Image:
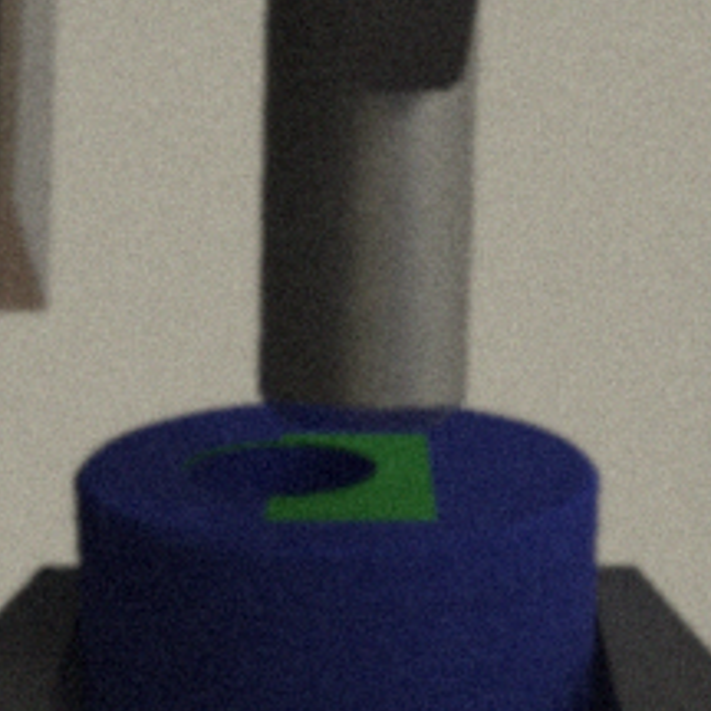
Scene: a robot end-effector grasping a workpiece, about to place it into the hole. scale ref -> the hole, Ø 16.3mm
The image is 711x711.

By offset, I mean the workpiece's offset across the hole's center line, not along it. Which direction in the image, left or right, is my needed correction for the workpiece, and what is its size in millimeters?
Left, 6 mm
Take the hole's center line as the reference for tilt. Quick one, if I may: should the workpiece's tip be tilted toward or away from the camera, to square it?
Away
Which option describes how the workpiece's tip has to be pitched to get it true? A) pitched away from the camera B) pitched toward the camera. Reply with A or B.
A
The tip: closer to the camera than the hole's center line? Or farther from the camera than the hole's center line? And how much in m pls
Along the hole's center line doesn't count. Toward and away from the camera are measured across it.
0.009 m closer
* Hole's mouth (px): x=280, y=467
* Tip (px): x=361, y=421
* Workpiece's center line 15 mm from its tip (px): x=366, y=221
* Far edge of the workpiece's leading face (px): x=358, y=411
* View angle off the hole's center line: 73°
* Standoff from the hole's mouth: 0.006 m
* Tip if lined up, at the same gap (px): x=279, y=392
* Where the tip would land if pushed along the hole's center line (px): x=361, y=502
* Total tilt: 8°
